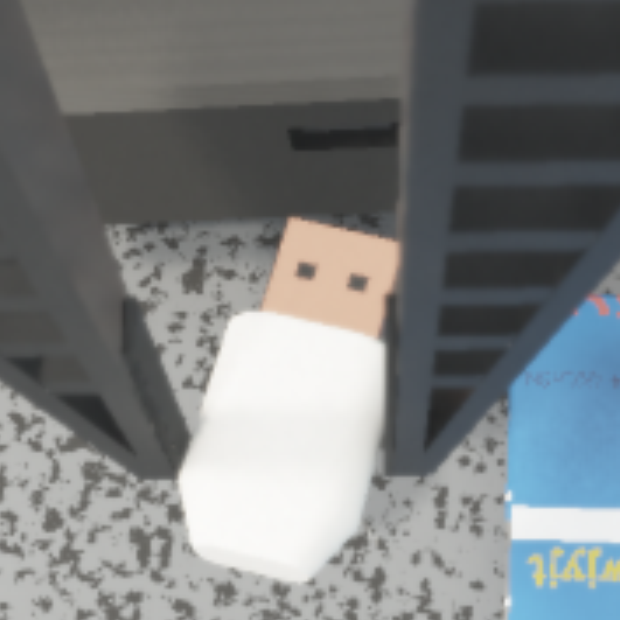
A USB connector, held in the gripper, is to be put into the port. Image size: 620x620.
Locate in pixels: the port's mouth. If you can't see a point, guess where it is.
(347, 137)

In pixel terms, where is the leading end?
(346, 238)

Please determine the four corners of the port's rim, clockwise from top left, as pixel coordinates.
(286, 127), (404, 122), (406, 146), (292, 151)

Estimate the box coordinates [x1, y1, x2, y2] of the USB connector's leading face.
[288, 214, 404, 262]

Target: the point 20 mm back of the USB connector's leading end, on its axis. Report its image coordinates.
(294, 415)

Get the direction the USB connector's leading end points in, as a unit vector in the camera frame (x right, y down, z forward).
[0.24, -0.91, 0.34]

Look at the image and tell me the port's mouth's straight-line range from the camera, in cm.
16.2 cm

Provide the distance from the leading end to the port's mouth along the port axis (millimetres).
15.0

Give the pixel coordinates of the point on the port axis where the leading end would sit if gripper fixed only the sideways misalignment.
(349, 263)

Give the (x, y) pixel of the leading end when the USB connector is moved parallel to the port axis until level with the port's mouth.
(345, 108)

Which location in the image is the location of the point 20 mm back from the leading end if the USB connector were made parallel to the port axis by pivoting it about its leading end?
(349, 425)

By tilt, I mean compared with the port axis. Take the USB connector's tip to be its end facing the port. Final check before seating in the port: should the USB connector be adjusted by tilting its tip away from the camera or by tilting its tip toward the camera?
It should be adjusted by tilting its tip 3° toward the camera.

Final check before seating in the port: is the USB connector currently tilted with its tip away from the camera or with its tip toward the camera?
It is tilted with its tip 3° away from the camera.

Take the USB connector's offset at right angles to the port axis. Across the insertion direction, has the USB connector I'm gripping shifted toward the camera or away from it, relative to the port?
It has shifted toward the camera.

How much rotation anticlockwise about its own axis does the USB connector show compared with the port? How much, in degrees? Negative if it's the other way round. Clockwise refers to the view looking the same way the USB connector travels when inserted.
-4

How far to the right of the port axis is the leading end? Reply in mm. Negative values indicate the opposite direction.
-0.2

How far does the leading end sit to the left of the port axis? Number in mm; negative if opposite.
0.2

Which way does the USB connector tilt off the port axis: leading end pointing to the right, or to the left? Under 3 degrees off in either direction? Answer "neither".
right

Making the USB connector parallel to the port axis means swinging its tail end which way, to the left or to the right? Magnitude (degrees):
15 degrees right

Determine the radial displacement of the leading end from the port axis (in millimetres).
5.9
